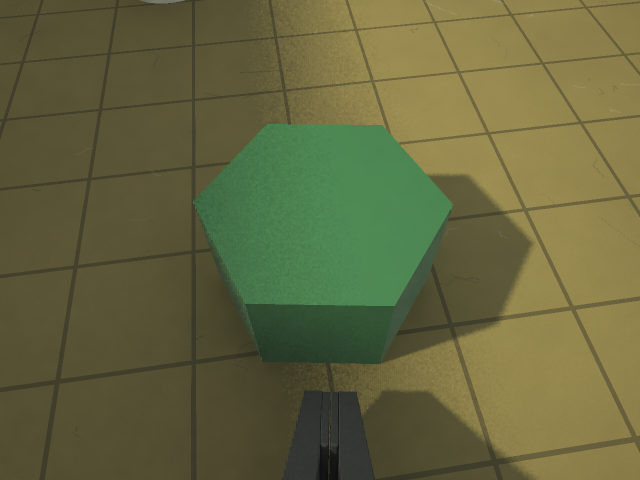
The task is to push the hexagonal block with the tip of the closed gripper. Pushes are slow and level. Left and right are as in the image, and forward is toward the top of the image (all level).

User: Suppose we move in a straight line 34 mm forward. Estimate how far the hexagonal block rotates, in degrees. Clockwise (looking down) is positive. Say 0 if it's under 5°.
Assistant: 0

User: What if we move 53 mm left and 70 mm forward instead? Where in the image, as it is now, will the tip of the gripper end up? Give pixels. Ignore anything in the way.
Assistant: (164, 206)
